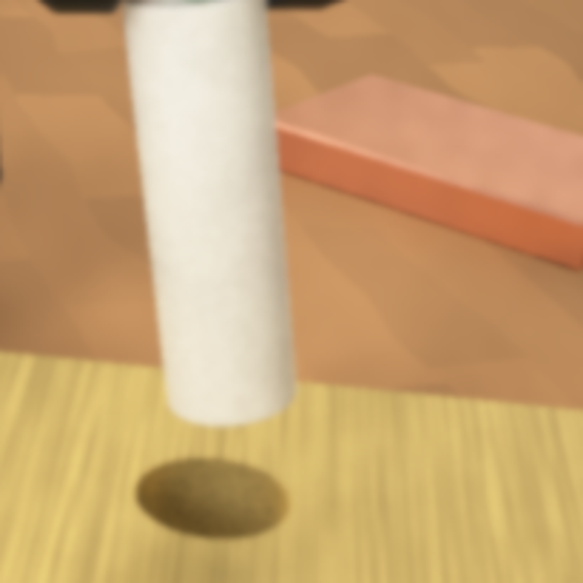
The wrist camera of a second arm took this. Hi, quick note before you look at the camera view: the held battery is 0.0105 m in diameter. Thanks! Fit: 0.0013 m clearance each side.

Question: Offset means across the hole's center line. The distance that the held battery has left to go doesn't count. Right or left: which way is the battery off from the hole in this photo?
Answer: It's off to the right.
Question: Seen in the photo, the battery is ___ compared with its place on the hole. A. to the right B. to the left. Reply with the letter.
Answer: A
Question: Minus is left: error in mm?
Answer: 1 mm
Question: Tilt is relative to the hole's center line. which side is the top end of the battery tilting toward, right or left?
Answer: left
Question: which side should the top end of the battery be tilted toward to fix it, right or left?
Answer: right
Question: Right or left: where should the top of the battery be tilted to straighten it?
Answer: right
